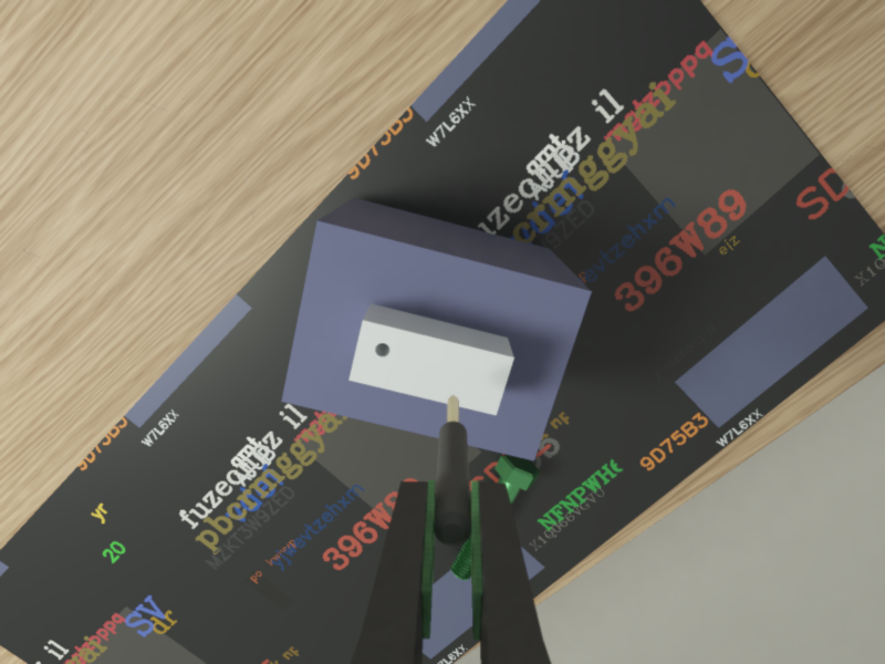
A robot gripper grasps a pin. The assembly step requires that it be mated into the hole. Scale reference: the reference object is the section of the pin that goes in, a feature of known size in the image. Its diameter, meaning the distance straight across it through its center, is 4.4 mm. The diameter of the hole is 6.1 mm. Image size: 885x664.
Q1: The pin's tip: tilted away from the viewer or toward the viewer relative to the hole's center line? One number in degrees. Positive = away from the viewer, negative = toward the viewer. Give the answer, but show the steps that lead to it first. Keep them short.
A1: If it were straight, the pin would be seen about 23° from end-on
It's seen about 20° from end-on
Its tail end leans 23 - 20 = 3° toward the viewer, so its tip points away from the viewer
Answer: 3
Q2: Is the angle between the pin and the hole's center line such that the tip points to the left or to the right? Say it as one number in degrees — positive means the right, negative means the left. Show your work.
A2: Tip at [453, 395]
50 mm back along its center line: [453, 451]
If it were straight, that would be at [455, 459]
The difference has a component of 3.6 px to the left
At about 3.23 px/mm, that's 3.6 / 3.23 = 1.1 mm
Its tail end leans asin(1.1 / 50) = 1° that way, so its tip points to the right
Answer: 1
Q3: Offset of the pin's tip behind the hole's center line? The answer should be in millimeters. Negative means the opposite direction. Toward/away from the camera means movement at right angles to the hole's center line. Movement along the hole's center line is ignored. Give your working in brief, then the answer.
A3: Tip at [453, 395], hole at [382, 350]
Gap along the axis ≈ 16.8 mm
Pushed straight in, it lands at [452, 379]
Its miss has a component of 21.2 px away from the viewer
Scale that way ≈ 2.29 px/mm
Offset = 21.2 / 2.29 = 9.3 mm
Answer: 9.3
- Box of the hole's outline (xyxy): [375, 342, 389, 357]
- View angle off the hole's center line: 20°
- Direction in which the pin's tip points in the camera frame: [0.02, -0.24, 0.97]
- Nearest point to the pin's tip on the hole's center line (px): [378, 364]
